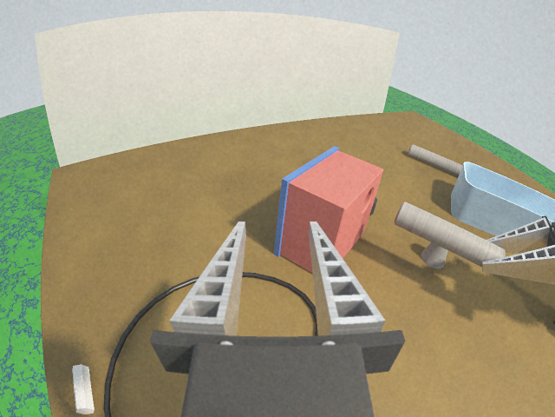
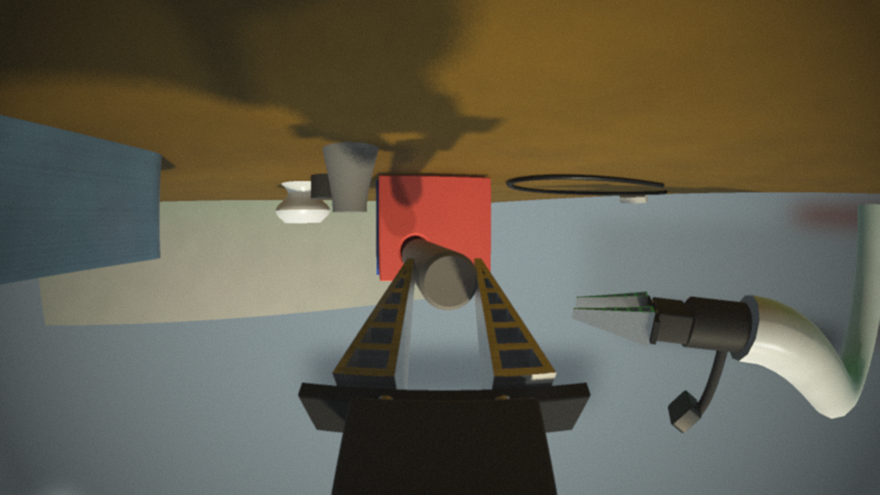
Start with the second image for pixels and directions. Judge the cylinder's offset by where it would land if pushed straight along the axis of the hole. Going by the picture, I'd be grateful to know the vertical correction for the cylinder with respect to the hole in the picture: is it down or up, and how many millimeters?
Up, 1.3 mm

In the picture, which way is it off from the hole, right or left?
left

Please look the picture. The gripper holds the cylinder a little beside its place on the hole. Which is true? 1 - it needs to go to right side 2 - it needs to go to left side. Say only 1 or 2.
1
